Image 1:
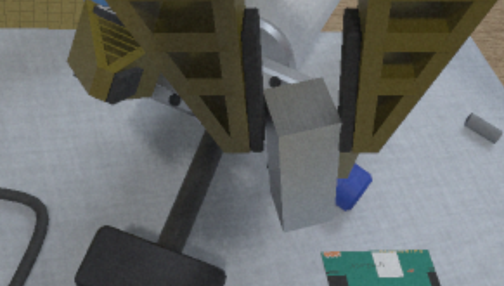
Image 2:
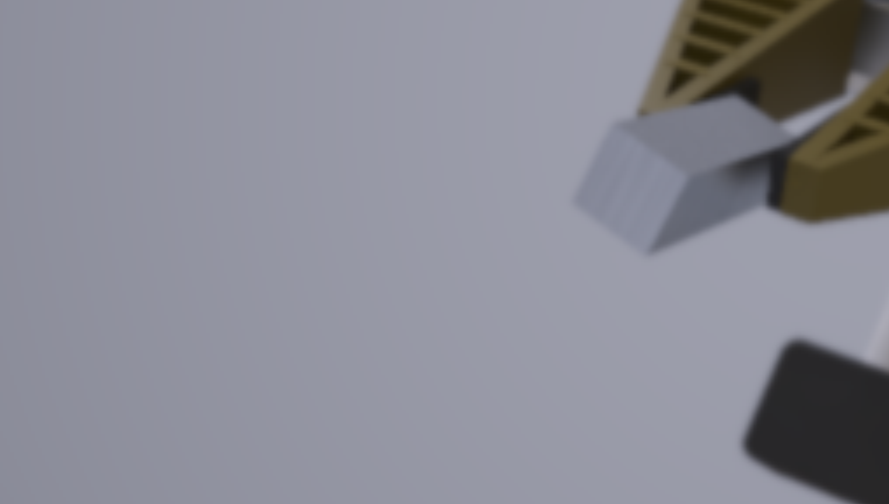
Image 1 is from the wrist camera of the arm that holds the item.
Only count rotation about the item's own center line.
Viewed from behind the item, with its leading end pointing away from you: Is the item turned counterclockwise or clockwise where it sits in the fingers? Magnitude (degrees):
16° counterclockwise
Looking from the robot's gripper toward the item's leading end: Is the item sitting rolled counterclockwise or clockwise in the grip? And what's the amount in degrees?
16° counterclockwise
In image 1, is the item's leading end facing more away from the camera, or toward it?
away
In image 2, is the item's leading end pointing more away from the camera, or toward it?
toward
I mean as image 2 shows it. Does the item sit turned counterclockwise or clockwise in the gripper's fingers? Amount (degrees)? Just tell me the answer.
16° clockwise
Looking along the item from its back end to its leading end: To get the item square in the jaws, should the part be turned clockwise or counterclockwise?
clockwise
